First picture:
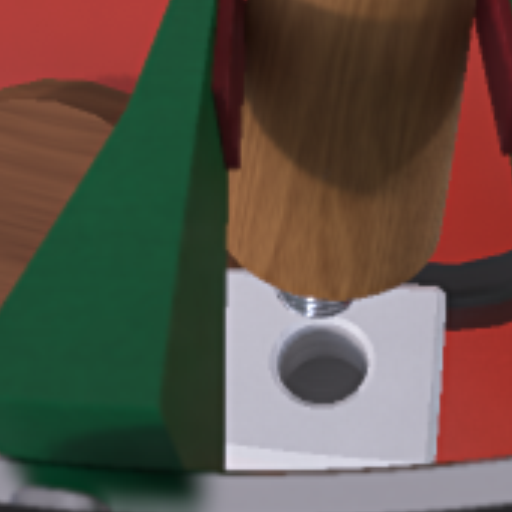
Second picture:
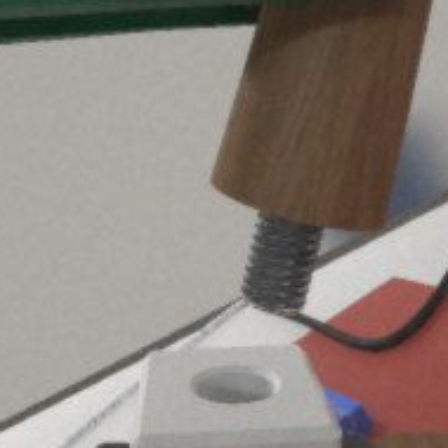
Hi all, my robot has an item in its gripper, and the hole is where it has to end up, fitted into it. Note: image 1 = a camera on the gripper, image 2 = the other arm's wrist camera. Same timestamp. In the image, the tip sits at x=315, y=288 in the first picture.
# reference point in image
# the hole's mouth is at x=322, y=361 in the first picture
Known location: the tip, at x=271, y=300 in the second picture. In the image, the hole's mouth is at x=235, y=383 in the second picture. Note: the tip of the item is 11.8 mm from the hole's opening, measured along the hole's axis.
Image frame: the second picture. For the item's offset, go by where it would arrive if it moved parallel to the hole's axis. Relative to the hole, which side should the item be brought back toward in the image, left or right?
Left
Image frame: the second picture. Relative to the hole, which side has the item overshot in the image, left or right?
Right
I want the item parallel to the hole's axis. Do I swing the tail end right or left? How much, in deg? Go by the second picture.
left, 14 degrees
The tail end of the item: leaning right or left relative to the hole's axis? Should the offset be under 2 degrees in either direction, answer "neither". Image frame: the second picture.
right
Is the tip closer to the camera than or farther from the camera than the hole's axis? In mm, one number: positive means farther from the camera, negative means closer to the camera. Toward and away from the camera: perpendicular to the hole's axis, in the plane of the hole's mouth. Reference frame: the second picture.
+1.5
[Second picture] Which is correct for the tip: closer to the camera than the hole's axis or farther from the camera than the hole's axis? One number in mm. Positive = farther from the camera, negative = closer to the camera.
+1.5
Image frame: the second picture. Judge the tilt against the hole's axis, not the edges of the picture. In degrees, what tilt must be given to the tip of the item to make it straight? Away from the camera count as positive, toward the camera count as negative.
-5°
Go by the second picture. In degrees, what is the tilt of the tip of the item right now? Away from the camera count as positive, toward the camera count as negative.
+5°
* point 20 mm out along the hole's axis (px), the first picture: x=316, y=307
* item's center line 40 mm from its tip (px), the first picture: x=354, y=46
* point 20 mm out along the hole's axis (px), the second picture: x=231, y=248
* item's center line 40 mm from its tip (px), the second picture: x=342, y=23
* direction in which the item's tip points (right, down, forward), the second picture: [-0.22, 0.95, 0.22]
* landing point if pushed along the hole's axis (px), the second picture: x=272, y=378
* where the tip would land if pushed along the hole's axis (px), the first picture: x=319, y=321
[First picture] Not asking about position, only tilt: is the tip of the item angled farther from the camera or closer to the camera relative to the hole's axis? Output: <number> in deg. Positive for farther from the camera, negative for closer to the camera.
-12
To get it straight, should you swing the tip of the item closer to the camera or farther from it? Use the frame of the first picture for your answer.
farther
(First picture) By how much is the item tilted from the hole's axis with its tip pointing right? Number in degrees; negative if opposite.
-9
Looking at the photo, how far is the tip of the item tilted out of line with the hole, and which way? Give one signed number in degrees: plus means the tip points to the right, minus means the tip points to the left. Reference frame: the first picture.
-9°
